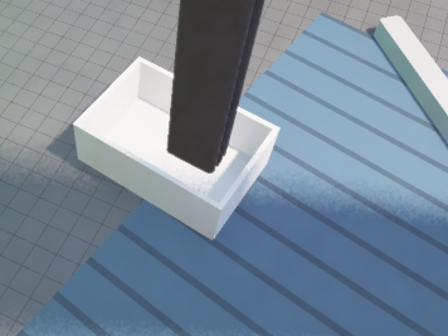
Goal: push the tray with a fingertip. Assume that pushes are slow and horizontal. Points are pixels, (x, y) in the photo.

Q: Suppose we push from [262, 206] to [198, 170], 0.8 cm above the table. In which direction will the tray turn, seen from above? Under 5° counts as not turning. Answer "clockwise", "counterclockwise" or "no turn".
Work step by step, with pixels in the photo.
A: In the photo, it goes mostly left.
The center of mass is at [173, 148]. Projected to the push's height, it's at [173, 155].
The push's line passes through the center of mass.
Pushing left, through the center of mass, slides it with almost no turn.
Answer: no turn
